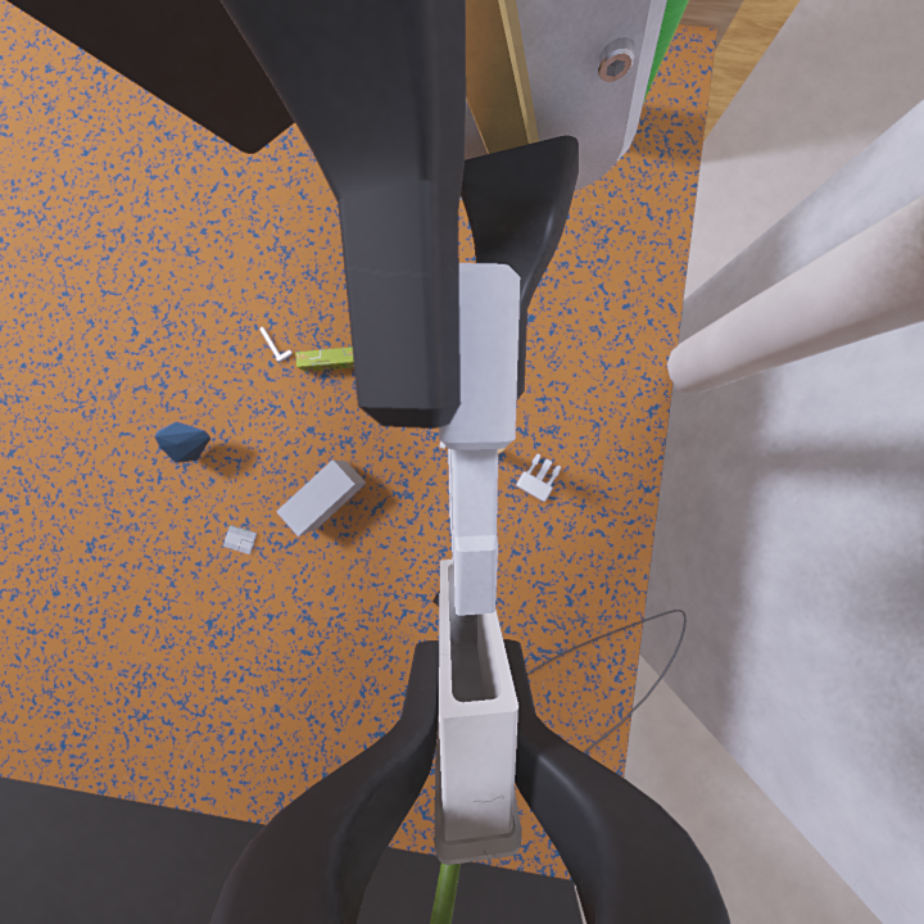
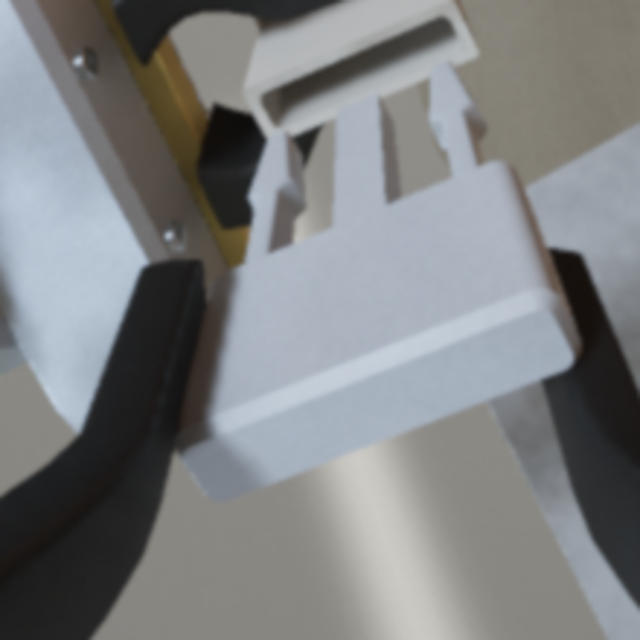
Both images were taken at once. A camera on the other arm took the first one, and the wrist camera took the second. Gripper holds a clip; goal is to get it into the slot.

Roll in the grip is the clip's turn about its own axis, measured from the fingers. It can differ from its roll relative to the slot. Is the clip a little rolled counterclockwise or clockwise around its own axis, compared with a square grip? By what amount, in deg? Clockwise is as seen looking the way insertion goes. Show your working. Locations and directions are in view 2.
Across its leading end, its midline runs from (275, 153) to (457, 75)
Square in the fingers, that would run from (265, 117) to (465, 111)
So it's rolled about 24° counterclockwise
Answer: Counterclockwise, 24°
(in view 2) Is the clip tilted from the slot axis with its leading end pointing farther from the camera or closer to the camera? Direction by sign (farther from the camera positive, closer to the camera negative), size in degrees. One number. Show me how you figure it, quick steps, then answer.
If it were straight, the clip would be seen about 33° from end-on
It's seen about 33° from end-on
Its rear end leans 33 - 33 = 0°
Answer: 0
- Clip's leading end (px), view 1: (467, 557)
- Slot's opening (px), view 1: (468, 613)
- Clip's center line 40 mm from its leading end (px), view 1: (465, 319)
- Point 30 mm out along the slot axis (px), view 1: (467, 460)
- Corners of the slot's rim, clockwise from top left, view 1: (447, 564), (477, 562), (503, 698), (452, 703)
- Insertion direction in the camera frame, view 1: [0.00, 0.97, 0.26]
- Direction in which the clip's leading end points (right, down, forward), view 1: [0.01, 0.97, 0.26]
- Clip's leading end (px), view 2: (365, 114)
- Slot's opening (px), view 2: (360, 73)
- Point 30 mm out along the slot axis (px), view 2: (363, 209)
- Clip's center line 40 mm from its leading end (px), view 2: (375, 386)
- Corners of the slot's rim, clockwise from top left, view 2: (256, 95), (447, 12), (465, 50), (276, 131)
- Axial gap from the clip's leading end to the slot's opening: 11.6 mm
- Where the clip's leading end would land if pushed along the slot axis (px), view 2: (364, 71)
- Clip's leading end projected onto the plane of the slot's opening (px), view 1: (467, 610)
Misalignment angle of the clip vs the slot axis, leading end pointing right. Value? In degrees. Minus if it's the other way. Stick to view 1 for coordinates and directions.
0
